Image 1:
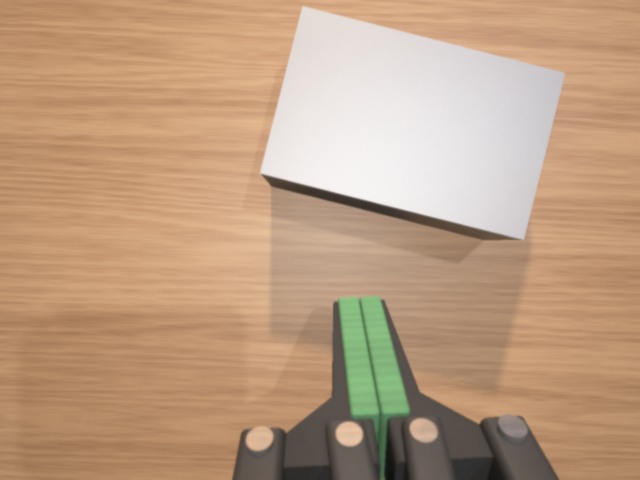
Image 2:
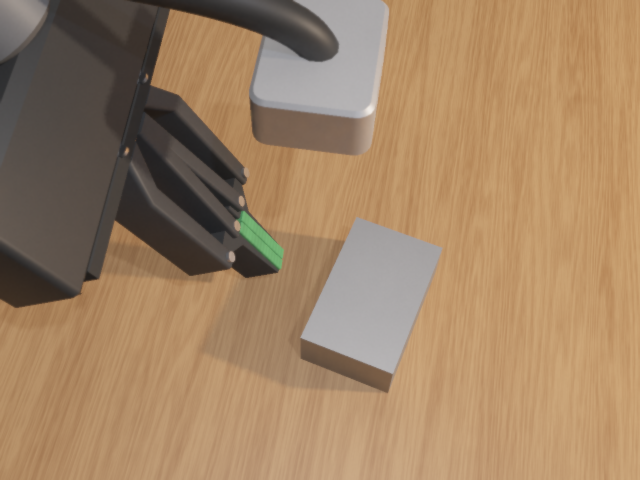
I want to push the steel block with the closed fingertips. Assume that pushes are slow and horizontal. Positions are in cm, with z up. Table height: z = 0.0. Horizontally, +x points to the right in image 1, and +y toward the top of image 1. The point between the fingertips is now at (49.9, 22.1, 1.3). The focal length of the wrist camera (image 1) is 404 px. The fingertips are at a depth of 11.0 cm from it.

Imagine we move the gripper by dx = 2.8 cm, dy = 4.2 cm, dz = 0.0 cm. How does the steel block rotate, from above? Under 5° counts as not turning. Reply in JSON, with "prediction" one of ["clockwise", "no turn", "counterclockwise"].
{"prediction": "counterclockwise"}

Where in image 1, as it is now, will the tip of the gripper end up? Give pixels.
(460, 173)

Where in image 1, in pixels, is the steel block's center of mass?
(403, 135)

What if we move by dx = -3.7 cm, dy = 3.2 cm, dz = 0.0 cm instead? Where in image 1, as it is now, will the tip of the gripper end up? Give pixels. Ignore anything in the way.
(220, 208)

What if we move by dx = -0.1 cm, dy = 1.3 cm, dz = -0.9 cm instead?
(353, 278)
